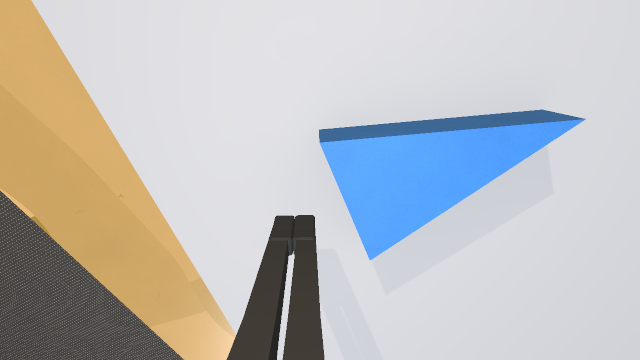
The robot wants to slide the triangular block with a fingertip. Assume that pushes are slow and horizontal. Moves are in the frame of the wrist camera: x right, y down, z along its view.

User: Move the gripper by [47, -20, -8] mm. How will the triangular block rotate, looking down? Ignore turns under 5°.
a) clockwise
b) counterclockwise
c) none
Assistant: c
